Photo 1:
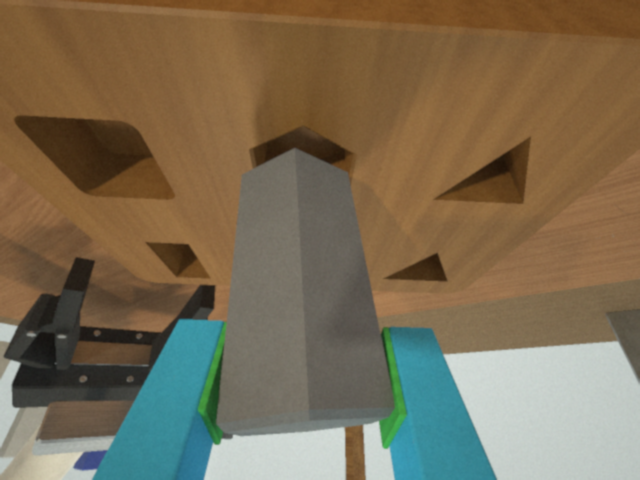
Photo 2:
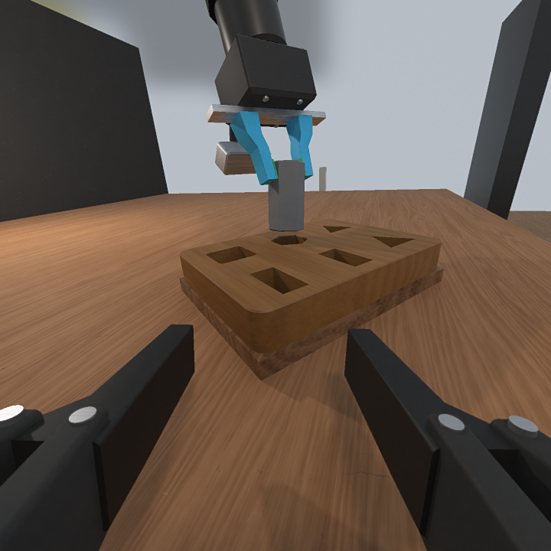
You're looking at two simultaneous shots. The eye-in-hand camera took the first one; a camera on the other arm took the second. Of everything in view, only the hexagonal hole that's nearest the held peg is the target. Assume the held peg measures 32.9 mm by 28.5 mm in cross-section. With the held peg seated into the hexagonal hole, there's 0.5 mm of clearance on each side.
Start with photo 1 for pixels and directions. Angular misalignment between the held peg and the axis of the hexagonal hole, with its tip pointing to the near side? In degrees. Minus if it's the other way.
-4.5
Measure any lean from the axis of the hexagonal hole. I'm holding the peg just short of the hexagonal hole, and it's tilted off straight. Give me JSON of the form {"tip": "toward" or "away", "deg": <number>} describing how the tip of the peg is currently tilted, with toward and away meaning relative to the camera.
{"tip": "away", "deg": 4.5}
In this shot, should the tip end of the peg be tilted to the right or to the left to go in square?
It should be tilted to the right.
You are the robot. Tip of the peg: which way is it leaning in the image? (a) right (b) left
b
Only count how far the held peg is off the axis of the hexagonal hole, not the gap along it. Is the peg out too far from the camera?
No
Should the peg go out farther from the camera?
Yes
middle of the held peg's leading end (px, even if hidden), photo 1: x=296, y=192
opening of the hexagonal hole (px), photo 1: x=303, y=174
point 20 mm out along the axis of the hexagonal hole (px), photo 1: x=299, y=226
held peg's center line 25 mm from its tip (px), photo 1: x=299, y=265
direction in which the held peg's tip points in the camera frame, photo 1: [-0.08, -0.81, 0.58]
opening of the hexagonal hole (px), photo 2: x=289, y=239
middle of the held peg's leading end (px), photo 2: x=286, y=229
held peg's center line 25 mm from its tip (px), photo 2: x=286, y=202
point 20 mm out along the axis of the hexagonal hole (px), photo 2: x=288, y=218
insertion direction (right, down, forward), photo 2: [0.05, 0.92, 0.39]
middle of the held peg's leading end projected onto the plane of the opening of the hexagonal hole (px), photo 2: x=286, y=239
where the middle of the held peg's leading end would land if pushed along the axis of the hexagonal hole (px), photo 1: x=297, y=168
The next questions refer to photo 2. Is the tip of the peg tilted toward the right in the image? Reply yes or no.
no
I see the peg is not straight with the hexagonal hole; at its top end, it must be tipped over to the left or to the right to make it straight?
It must be tipped to the left.
